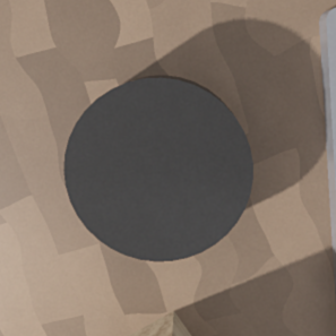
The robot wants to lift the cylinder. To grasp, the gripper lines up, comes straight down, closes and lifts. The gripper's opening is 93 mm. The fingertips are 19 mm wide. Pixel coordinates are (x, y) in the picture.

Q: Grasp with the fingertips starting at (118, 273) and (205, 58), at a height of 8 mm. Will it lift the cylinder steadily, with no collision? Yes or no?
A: Yes
